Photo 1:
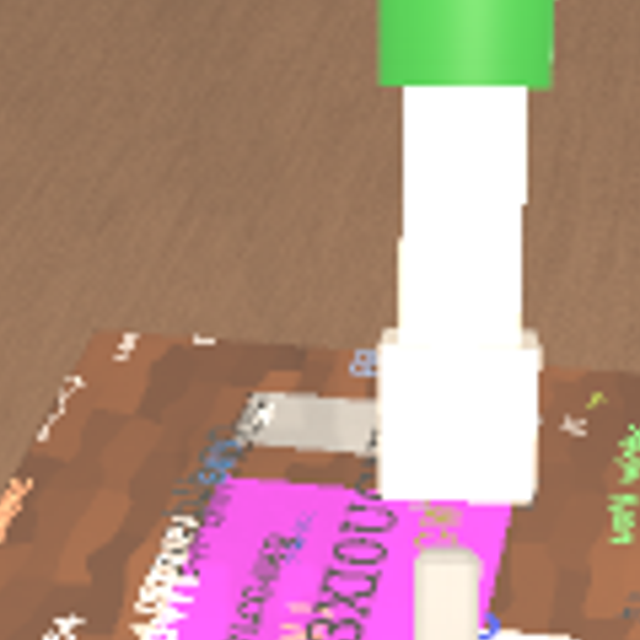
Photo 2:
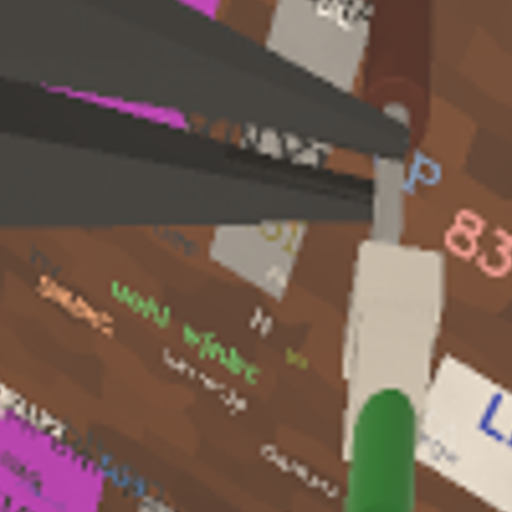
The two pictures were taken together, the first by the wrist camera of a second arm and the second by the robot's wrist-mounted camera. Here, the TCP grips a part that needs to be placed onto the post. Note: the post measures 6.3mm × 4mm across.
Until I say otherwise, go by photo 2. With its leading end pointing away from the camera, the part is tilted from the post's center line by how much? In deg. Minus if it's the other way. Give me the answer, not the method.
0
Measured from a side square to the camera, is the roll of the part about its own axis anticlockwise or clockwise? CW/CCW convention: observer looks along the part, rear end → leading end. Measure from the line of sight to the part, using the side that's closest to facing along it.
Clockwise
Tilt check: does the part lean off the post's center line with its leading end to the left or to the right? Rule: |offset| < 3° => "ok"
ok
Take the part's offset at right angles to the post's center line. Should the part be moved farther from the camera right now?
No
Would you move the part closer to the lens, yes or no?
Yes
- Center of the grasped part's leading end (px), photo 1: [456, 486]
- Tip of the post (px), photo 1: [447, 549]
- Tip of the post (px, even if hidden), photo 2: [384, 261]
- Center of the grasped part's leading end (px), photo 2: [394, 289]
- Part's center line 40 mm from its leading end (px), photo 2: [382, 467]
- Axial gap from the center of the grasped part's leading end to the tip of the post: 5.5 mm
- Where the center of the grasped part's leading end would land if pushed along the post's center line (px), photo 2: [395, 268]
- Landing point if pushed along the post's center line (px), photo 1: [455, 544]
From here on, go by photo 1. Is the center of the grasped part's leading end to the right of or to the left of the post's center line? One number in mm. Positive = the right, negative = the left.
+0.7
